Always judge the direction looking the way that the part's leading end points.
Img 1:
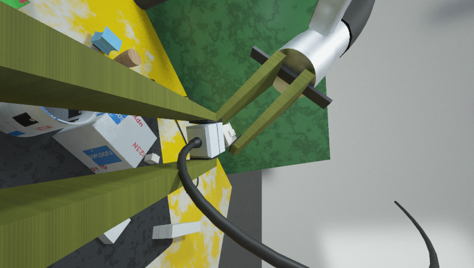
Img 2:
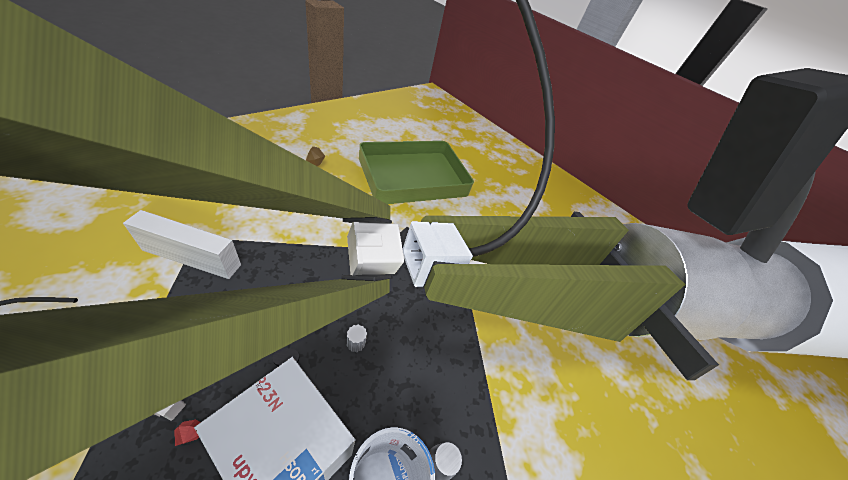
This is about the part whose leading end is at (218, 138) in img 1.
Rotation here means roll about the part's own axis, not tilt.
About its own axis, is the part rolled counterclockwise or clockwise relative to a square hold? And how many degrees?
counterclockwise, 26.9°
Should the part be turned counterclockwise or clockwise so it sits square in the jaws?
clockwise
